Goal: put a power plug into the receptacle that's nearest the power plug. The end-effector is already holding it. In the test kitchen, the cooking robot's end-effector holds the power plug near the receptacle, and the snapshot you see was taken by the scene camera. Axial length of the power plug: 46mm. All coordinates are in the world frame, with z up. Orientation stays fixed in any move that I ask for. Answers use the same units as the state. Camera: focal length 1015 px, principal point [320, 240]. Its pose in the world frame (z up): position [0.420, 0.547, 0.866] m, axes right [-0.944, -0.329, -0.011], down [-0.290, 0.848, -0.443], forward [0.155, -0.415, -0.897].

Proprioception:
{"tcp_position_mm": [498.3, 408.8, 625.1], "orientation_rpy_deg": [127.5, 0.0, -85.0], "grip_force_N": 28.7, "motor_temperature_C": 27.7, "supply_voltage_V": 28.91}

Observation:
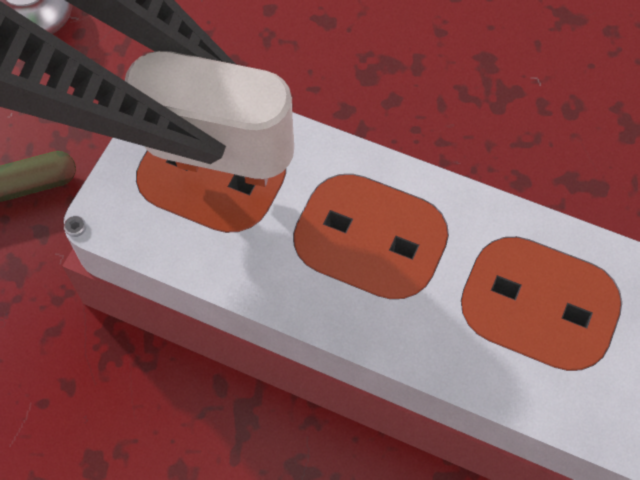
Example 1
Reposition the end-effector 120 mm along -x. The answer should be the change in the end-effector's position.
[-120.0, 0.0, 0.0]

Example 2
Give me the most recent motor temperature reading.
27.7 C
